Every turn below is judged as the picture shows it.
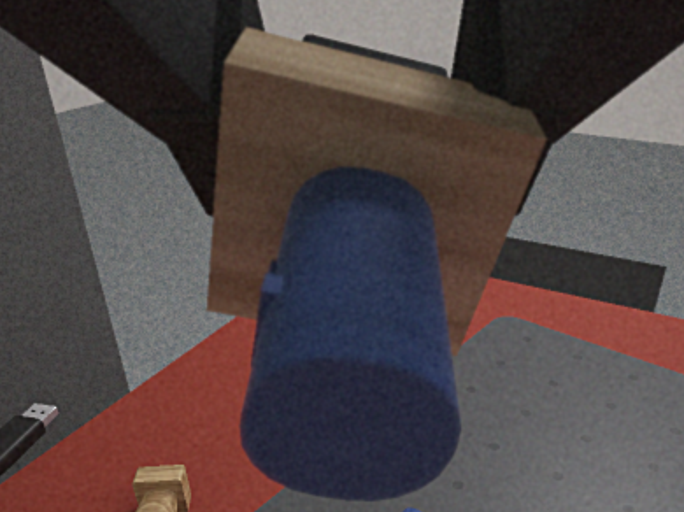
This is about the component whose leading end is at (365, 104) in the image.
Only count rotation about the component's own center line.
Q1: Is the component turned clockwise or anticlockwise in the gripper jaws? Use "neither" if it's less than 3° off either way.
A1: Clockwise

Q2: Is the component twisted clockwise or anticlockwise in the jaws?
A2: Clockwise
